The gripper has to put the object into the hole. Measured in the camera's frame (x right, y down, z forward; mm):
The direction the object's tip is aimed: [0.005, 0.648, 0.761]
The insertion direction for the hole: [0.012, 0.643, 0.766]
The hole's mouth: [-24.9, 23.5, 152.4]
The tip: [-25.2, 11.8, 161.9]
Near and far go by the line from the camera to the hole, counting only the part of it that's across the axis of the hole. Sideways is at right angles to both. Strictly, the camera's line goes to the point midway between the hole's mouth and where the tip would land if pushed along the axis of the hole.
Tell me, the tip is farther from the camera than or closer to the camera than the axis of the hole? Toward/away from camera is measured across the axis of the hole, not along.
farther
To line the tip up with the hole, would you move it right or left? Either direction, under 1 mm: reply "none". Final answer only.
left
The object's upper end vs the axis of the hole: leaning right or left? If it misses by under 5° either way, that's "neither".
neither
